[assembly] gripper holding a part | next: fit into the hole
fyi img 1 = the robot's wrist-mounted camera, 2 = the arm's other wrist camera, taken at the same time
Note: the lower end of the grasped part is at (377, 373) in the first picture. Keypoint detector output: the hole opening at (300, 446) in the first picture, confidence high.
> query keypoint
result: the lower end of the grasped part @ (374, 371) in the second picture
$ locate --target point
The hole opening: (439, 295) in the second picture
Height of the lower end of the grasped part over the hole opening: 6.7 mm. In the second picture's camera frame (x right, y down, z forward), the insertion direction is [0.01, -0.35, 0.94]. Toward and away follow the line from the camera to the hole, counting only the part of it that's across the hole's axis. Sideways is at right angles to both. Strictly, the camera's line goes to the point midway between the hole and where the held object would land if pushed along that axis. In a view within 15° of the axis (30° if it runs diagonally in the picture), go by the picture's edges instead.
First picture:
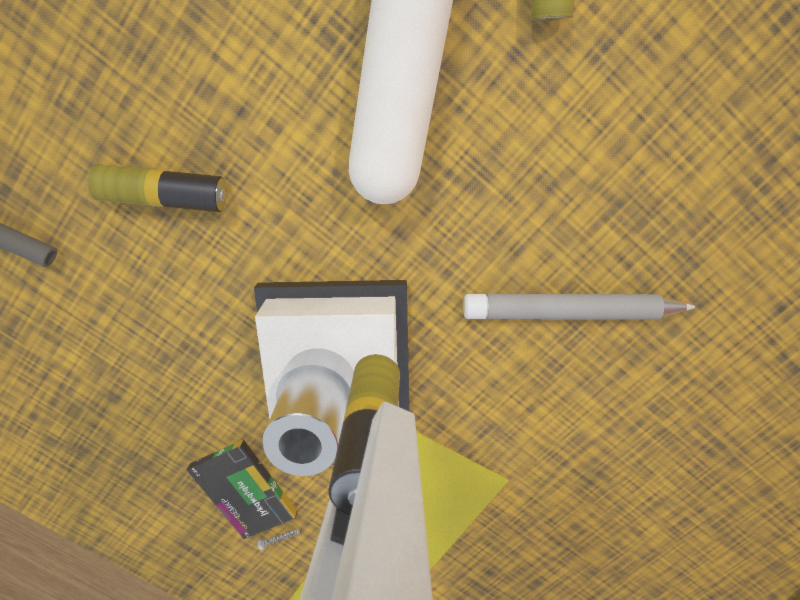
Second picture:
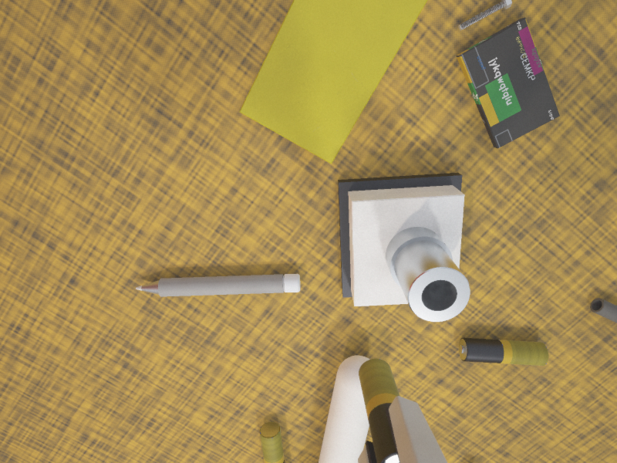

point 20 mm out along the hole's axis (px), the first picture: (288, 487)
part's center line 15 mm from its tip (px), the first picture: (372, 402)
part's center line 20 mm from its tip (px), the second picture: (383, 404)
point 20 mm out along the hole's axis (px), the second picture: (454, 322)
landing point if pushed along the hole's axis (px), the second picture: (372, 362)
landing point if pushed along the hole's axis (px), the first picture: (378, 362)
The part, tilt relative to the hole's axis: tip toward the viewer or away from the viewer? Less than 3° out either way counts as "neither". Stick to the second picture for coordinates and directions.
neither
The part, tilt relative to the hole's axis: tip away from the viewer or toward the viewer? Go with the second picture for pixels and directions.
away
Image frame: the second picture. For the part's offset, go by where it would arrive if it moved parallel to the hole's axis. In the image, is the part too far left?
Yes
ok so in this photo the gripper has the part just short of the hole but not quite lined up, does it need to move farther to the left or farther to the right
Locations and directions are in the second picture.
farther to the right
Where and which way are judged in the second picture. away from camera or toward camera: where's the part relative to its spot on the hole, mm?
away from camera, 22 mm
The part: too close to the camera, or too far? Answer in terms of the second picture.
Too far
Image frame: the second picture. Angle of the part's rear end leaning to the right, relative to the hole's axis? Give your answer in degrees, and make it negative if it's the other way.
+2
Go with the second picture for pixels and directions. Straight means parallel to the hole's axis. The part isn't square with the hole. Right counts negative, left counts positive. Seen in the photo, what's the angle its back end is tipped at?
-2°
